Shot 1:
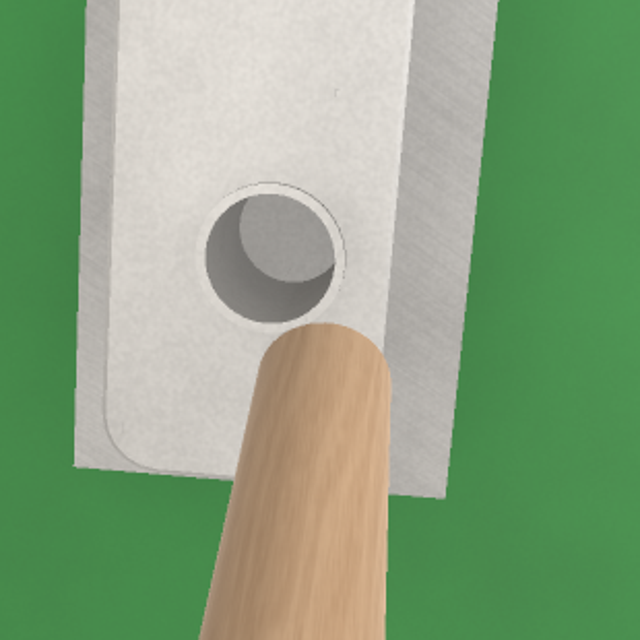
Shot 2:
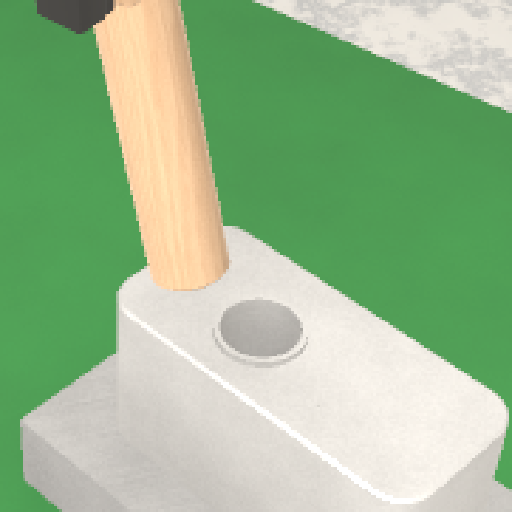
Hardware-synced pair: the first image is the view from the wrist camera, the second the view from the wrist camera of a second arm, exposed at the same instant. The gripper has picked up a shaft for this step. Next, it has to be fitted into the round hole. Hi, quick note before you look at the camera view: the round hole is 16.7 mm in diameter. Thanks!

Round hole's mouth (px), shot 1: [270, 259]
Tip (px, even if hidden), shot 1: [324, 378]
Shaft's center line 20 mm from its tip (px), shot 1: [313, 469]
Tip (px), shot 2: [191, 271]
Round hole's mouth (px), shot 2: [260, 327]
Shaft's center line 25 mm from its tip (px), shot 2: [168, 163]
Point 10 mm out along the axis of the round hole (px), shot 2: [264, 292]
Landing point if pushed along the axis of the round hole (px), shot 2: [188, 318]
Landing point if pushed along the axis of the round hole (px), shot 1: [330, 355]
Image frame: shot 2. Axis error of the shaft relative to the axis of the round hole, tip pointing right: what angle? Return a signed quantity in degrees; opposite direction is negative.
+13
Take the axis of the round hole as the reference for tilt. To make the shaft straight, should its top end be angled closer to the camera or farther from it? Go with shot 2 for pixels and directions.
It should be angled closer to the camera.
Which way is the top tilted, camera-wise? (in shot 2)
Away from the camera.
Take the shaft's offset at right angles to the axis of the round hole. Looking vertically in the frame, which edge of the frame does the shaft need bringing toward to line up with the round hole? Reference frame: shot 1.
The top edge
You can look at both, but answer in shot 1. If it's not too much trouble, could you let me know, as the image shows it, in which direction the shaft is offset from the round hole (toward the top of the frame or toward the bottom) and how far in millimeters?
Toward the bottom of the frame, 12.6 mm
